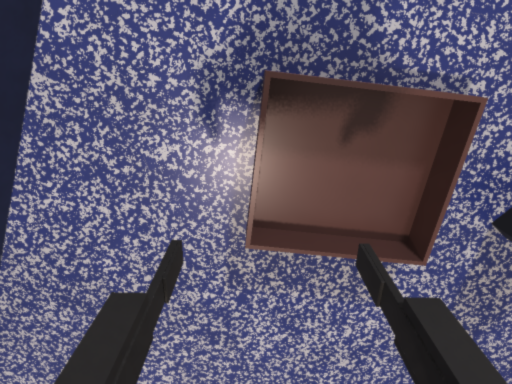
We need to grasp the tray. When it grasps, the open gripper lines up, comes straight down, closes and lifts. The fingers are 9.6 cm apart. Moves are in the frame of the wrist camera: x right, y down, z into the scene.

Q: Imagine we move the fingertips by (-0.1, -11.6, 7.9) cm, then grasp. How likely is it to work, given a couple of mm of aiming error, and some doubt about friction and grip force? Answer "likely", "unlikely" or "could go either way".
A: could go either way
